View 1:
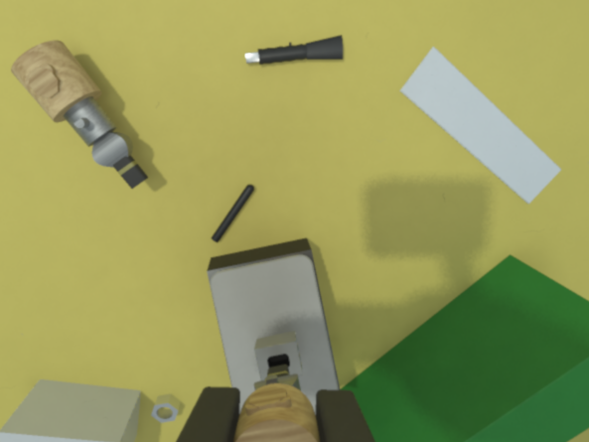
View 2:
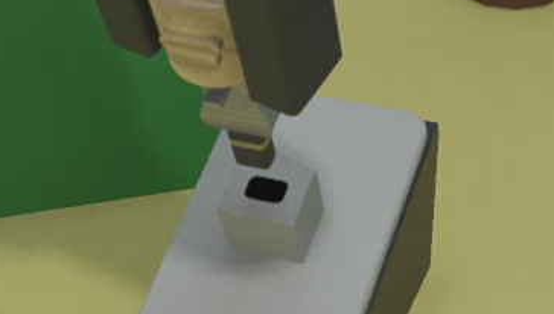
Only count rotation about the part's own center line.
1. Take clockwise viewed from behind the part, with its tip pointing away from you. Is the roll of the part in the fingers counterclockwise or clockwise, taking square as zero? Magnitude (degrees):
counterclockwise, 13°
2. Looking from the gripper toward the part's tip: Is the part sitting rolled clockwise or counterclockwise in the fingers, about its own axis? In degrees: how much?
counterclockwise, 13°
